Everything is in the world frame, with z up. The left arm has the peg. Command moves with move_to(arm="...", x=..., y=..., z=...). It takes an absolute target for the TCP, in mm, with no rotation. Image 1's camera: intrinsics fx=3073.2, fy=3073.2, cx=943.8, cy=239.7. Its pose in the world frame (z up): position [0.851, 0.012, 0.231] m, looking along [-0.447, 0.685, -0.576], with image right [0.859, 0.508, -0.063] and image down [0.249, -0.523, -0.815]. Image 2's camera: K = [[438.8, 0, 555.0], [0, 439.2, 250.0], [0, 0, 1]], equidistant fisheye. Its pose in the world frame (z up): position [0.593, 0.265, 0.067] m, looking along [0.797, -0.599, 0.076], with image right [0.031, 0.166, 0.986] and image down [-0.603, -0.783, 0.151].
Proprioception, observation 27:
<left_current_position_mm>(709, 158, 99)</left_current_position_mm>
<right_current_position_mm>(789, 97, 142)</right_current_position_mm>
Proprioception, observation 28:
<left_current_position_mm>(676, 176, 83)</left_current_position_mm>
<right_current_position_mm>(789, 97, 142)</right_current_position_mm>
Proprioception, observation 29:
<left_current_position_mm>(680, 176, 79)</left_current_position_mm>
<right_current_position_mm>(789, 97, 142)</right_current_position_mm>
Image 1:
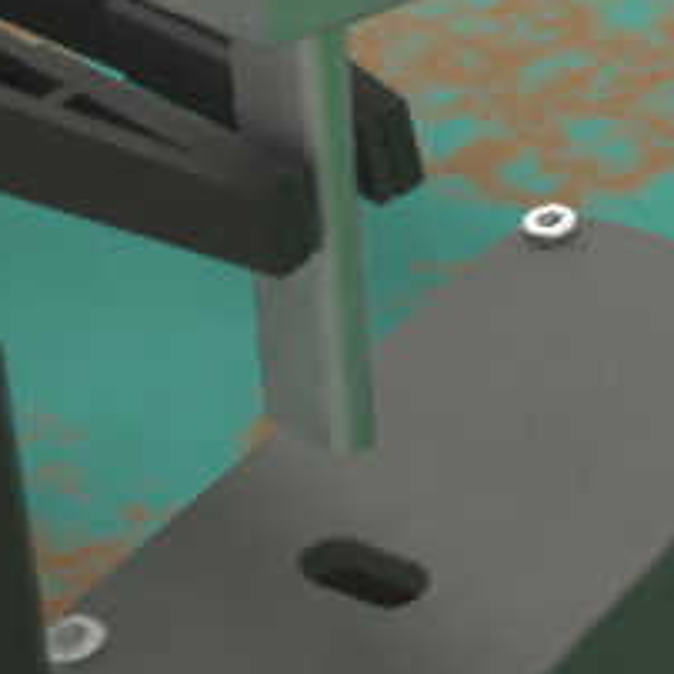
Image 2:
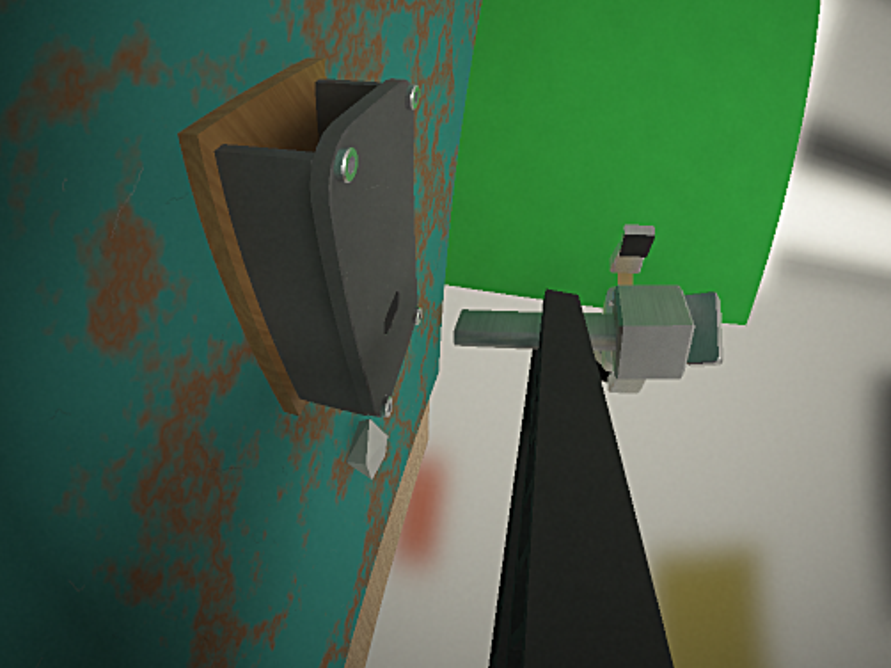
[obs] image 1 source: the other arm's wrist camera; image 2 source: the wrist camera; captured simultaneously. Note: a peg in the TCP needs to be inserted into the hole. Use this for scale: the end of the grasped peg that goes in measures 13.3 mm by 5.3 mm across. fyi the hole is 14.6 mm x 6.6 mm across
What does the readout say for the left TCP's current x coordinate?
680
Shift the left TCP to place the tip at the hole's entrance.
move_to(arm="left", x=680, y=177, z=60)
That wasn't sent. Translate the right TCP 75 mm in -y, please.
move_to(arm="right", x=789, y=22, z=142)
